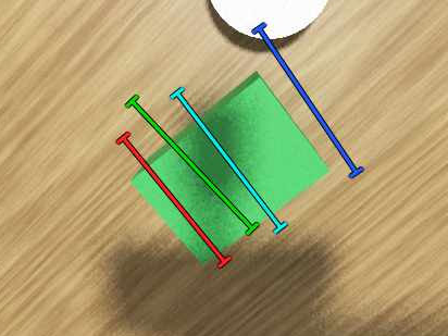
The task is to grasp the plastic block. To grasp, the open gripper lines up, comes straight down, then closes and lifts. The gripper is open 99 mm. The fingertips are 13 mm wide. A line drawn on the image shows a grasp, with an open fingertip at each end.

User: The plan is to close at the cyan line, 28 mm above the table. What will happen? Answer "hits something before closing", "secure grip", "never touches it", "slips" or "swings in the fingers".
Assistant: secure grip
